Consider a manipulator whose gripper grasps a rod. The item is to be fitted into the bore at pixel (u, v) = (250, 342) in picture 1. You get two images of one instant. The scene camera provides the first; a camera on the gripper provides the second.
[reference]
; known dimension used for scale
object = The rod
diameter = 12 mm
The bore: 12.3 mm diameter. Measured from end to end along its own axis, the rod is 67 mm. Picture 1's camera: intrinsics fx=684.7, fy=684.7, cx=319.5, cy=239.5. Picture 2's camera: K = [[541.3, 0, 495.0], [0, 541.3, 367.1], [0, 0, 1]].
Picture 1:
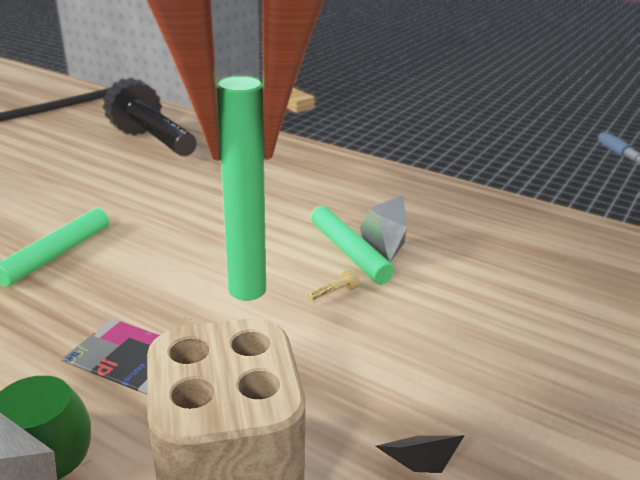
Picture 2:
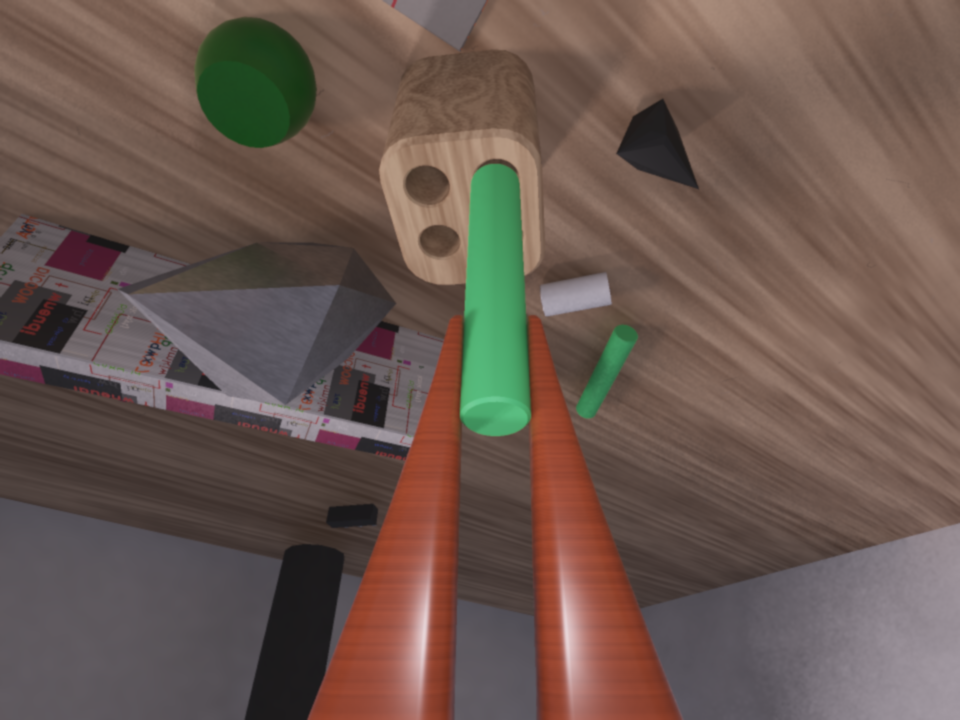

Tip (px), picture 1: (247, 290)
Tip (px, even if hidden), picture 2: (495, 184)
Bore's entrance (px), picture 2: (497, 180)
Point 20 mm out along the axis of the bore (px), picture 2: (497, 226)
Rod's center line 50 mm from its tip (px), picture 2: (495, 341)
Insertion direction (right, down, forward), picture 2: [0.00, -0.78, 0.62]
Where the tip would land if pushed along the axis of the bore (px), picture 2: (495, 153)
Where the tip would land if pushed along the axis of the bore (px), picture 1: (248, 326)

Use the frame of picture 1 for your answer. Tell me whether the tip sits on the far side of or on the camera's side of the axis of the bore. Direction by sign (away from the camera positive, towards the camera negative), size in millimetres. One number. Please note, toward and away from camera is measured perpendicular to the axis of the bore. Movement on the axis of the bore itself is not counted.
8.0

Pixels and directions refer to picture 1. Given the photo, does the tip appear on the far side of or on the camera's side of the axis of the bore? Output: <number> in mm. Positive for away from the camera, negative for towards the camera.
8.0

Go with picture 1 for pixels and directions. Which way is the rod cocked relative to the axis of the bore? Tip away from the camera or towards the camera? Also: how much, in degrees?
Away, 1°

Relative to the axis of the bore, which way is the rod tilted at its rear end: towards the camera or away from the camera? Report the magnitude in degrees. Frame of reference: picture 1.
Towards, 1°

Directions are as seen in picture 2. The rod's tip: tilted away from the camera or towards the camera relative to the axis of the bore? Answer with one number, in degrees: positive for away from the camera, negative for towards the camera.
-1

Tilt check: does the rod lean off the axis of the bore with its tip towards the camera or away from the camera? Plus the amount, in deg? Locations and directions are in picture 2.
Towards, 1°
